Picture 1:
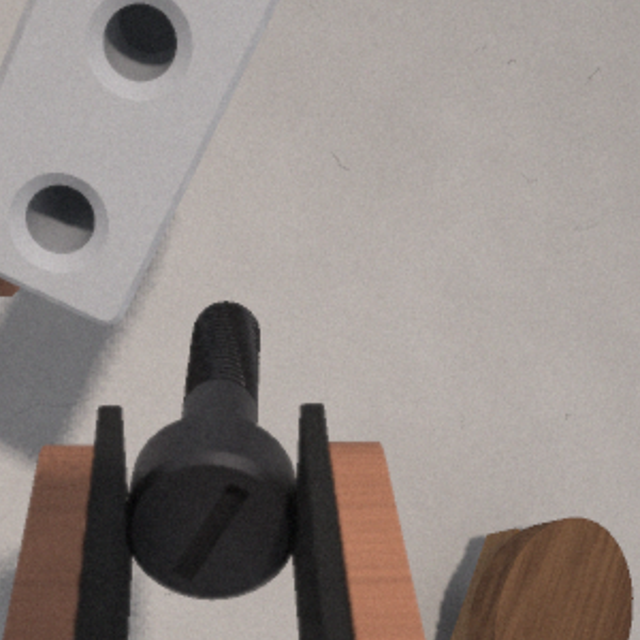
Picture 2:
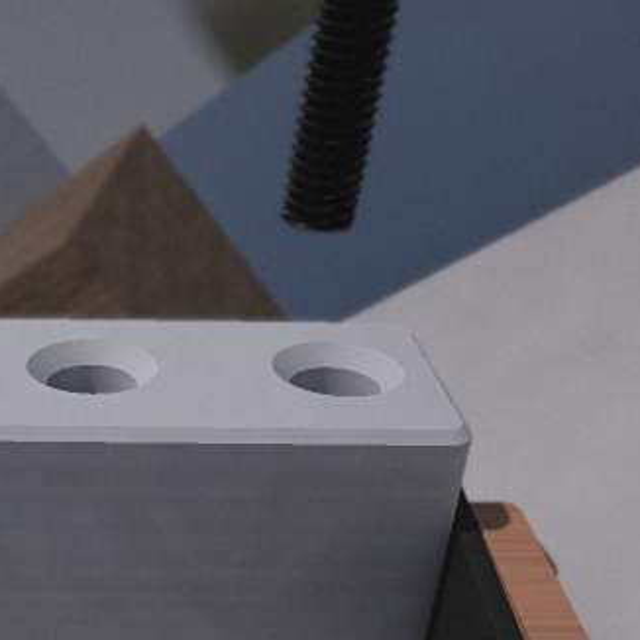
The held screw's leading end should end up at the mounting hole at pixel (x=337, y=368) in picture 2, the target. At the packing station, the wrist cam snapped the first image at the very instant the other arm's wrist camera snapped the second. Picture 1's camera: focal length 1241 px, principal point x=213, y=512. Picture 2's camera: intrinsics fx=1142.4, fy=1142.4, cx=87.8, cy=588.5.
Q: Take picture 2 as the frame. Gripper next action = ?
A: Tilt the held screw's rear end 4° to the left, pivoting on its tip. Shift the held screw 3.9 mm to the right and 22.3 mm nearer to the camera. Then guide it straight in.
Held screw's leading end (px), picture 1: x=226, y=331
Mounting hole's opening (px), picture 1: x=58, y=223
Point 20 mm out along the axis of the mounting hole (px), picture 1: x=36, y=273
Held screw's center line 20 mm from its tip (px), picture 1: x=220, y=406
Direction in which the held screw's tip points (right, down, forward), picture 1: [0.04, -0.51, 0.86]
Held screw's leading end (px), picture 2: x=315, y=221
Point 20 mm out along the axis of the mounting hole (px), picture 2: x=372, y=136
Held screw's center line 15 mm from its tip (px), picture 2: x=346, y=65
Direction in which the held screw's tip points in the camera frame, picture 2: [-0.08, 0.81, 0.58]
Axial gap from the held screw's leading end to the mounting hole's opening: 6.1 mm
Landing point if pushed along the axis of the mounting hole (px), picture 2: x=308, y=279
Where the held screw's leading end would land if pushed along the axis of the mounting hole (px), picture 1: x=226, y=314
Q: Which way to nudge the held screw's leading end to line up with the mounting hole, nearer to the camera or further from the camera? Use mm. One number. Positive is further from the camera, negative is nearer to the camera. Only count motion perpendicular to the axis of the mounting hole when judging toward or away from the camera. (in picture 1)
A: -6.7
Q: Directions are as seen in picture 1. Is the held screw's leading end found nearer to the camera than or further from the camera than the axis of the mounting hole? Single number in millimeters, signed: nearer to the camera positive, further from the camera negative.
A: -6.7
